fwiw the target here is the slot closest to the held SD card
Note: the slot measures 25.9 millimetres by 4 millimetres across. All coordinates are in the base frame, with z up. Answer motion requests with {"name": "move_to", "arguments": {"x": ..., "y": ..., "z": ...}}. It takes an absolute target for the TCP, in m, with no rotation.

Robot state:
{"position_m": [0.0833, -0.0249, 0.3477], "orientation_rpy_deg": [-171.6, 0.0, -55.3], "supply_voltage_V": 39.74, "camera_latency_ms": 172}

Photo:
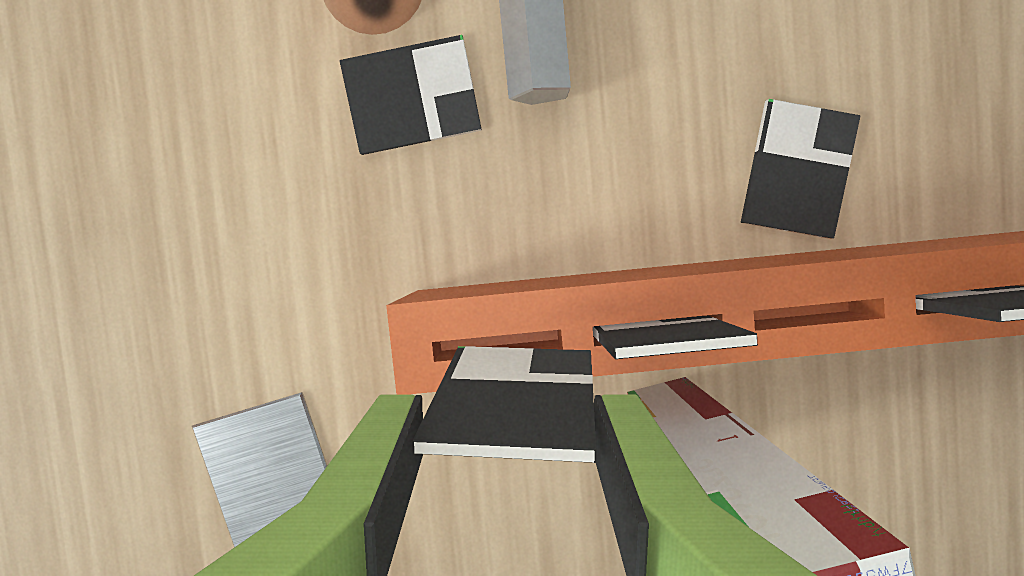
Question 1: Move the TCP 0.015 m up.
{"name": "move_to", "arguments": {"x": 0.0833, "y": -0.0249, "z": 0.3627}}
